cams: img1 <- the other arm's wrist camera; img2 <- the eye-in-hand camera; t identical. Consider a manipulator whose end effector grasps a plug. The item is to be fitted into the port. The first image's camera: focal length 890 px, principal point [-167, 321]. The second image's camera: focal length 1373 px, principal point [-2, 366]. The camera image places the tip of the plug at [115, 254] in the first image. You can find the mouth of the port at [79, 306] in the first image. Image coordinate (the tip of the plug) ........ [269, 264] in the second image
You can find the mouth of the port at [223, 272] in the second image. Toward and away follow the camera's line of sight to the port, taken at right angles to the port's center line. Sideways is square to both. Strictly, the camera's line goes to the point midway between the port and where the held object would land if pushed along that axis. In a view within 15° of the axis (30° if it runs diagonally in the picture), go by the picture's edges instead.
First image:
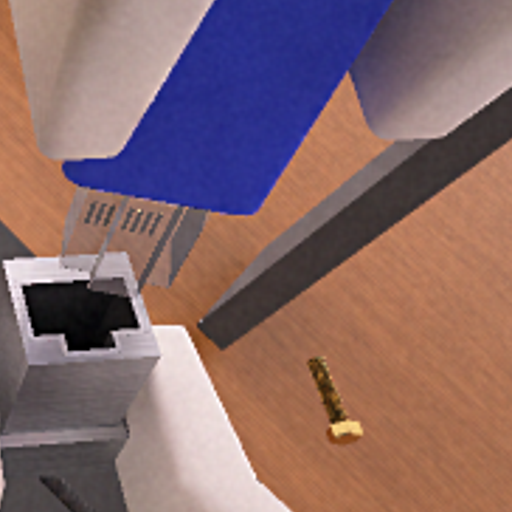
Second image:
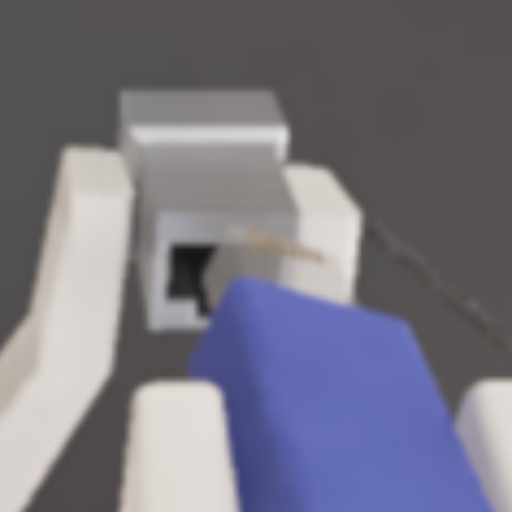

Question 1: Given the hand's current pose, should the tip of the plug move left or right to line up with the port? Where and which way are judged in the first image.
Left
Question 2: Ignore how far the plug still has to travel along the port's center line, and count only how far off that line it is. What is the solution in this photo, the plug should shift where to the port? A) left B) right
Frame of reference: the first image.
A
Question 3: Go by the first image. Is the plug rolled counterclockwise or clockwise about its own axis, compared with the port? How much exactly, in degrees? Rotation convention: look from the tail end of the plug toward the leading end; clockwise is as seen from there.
Clockwise, 19°
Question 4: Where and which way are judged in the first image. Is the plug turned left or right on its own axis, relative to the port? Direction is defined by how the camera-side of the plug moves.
Left
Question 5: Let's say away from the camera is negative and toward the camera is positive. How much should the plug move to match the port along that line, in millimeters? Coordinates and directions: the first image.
+4.9 mm
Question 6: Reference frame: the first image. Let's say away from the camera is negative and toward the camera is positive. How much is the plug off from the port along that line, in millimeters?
-4.9 mm
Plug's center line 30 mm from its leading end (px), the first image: [220, 28]
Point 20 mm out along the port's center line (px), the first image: [133, 184]
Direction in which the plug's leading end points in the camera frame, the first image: [-0.02, 0.54, 0.84]
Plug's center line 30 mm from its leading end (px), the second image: [330, 448]
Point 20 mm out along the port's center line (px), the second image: [254, 381]
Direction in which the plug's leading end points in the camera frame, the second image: [-0.01, -0.57, 0.82]
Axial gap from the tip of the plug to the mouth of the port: 4.5 mm
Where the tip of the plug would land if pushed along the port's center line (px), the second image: [261, 242]
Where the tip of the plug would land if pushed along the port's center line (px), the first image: [103, 279]
